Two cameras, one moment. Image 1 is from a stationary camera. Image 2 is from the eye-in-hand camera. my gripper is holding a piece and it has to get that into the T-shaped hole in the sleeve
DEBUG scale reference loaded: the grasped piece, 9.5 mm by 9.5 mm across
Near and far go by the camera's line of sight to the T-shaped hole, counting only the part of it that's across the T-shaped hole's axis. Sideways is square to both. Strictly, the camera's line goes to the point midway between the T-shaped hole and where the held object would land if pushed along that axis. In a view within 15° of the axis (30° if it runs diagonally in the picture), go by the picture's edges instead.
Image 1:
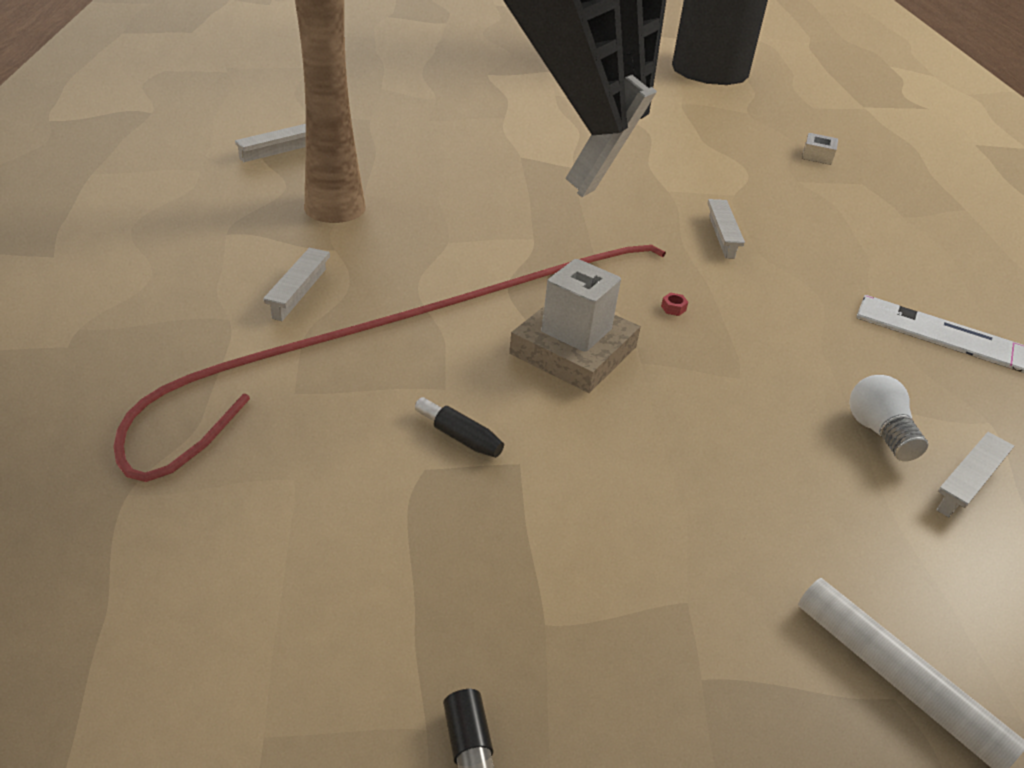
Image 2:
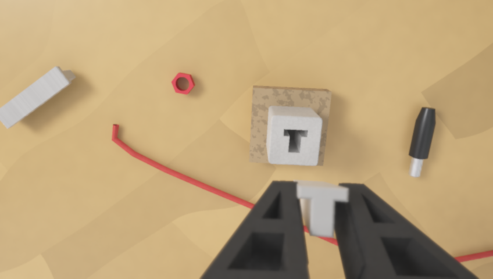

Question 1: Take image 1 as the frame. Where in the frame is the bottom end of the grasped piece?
[577, 186]

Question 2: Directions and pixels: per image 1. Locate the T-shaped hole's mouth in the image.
[584, 278]

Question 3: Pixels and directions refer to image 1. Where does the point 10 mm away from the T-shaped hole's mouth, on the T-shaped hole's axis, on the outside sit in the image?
[588, 255]

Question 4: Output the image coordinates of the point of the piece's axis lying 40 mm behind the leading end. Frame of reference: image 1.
[637, 88]

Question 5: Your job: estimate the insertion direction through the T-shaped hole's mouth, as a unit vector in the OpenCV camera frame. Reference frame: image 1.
[-0.07, 0.76, 0.65]

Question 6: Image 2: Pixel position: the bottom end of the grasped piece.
[307, 195]

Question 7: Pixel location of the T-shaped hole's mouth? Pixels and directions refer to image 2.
[295, 141]

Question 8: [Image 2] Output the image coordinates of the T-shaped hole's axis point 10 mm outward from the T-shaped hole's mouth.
[298, 148]

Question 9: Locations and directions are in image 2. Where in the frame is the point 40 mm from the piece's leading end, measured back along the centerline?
[321, 211]

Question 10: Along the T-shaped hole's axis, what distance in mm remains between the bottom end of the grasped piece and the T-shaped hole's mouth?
35 mm

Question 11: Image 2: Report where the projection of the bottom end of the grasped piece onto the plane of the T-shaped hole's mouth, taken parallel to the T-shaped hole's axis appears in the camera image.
[294, 159]

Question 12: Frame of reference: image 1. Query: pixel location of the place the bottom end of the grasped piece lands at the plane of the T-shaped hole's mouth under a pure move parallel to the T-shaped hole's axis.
[566, 271]

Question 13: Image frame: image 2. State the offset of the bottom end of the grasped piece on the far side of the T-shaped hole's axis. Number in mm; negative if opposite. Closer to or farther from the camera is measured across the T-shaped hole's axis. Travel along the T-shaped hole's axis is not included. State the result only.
7

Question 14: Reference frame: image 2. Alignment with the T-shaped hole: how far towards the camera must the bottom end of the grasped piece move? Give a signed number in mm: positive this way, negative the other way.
7

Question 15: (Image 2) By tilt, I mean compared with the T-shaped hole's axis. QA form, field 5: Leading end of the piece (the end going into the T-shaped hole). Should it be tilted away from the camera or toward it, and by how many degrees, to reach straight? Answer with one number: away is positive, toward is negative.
-21.5°

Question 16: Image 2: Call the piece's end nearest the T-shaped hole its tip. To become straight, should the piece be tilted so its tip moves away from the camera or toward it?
It should be tilted so its tip moves toward the camera.

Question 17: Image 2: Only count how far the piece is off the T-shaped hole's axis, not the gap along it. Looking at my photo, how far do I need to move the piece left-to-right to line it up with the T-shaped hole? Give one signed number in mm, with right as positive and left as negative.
+3 mm

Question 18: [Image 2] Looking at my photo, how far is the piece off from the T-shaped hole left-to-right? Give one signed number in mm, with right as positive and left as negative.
-3 mm
